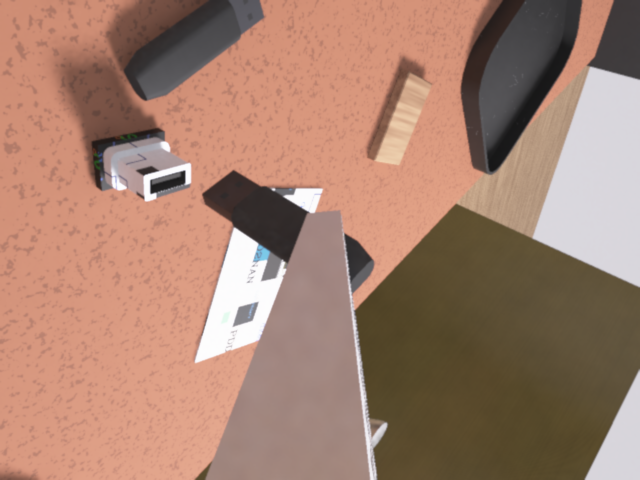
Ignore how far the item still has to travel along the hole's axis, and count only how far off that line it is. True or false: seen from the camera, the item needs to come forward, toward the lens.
True
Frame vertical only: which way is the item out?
Toward the top
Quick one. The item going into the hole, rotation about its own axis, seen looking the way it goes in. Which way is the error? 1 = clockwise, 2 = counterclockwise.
2
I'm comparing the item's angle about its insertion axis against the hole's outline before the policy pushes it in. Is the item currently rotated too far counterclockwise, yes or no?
Yes.
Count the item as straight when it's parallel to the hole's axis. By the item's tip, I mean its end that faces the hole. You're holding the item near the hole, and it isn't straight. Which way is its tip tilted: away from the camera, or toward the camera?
toward
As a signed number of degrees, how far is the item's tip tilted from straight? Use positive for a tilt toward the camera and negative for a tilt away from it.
+3°
